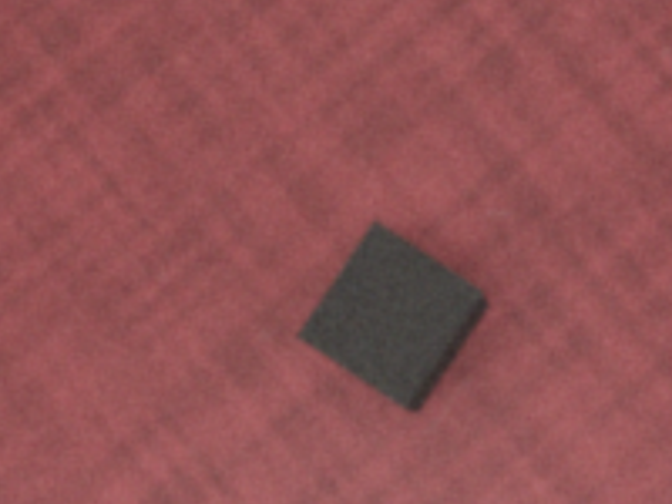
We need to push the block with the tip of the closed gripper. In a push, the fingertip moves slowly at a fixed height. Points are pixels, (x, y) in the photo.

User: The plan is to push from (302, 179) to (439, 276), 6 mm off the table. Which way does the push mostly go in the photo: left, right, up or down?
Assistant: right

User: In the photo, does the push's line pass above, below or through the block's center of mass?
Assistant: Above it

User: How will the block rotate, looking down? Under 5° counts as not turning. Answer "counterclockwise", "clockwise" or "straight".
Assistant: clockwise
